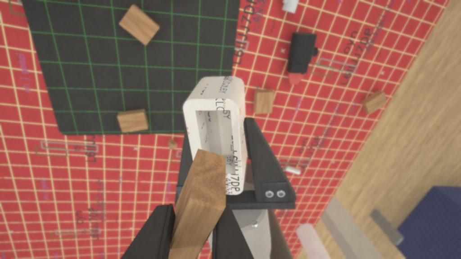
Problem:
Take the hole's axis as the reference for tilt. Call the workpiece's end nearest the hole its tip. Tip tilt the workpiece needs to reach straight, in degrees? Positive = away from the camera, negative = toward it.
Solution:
-3°
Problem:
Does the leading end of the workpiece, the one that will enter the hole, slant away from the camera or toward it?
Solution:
away
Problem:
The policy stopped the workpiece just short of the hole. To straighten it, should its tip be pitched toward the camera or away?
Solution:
Its tip should be pitched toward the camera.
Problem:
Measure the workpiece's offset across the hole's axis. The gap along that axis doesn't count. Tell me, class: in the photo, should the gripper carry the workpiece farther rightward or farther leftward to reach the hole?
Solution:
It should carry it farther rightward.
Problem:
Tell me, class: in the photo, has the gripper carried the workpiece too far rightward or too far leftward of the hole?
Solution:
It has carried it too far leftward.
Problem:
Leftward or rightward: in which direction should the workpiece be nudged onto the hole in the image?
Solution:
Rightward
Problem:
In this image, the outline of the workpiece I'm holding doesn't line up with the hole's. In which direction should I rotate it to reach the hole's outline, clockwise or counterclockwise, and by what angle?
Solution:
Counterclockwise, 25°.
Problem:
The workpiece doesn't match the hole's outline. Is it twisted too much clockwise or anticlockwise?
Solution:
clockwise
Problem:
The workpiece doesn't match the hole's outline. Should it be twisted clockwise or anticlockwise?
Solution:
anticlockwise
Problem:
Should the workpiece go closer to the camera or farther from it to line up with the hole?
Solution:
Closer
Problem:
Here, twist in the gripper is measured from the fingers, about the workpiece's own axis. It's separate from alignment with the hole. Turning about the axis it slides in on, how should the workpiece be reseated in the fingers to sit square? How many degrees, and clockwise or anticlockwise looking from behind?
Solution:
21 degrees anticlockwise
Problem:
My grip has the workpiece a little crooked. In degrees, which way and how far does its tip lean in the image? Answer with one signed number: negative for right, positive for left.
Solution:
8°
